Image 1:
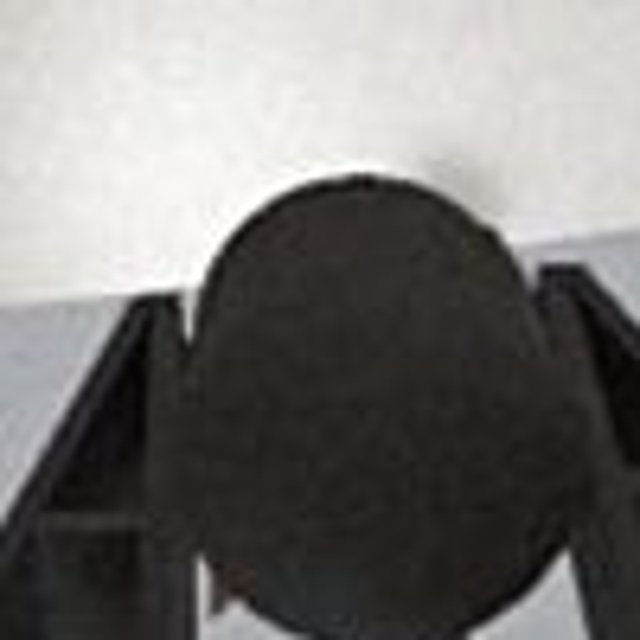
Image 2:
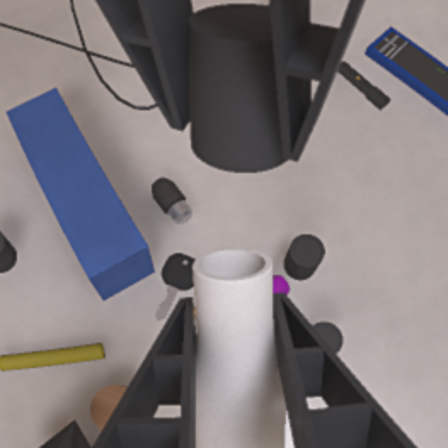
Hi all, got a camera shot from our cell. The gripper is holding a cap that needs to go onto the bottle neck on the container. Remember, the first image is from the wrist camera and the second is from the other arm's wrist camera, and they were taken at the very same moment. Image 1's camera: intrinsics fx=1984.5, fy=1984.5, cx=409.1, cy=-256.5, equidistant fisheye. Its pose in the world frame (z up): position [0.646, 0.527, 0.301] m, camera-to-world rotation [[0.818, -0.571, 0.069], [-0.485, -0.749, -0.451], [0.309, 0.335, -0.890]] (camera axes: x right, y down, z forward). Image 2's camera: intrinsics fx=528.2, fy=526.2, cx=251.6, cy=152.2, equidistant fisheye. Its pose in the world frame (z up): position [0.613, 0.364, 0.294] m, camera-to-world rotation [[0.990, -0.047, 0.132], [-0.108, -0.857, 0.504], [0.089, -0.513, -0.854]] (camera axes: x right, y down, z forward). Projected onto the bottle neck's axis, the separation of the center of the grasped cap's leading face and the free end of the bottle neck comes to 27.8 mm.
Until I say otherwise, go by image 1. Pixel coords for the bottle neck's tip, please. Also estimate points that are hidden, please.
[417, 430]
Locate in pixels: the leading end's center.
[359, 334]
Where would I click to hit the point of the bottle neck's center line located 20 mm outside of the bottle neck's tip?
[384, 438]
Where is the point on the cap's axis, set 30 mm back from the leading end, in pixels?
[381, 461]
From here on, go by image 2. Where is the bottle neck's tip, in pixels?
[232, 263]
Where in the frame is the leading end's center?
[243, 143]
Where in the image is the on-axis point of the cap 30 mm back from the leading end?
[247, 24]
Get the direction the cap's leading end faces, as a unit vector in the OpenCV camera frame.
[-0.04, 0.84, 0.54]
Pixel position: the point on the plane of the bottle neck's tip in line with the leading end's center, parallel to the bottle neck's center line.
[245, 250]
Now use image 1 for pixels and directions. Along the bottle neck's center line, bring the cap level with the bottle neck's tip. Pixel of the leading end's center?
[408, 339]
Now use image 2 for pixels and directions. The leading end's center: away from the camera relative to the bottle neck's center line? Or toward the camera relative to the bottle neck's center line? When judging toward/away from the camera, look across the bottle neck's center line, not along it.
away
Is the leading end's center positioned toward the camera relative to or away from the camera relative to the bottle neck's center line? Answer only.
away
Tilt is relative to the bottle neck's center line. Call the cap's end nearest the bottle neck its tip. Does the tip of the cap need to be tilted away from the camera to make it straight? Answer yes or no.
no
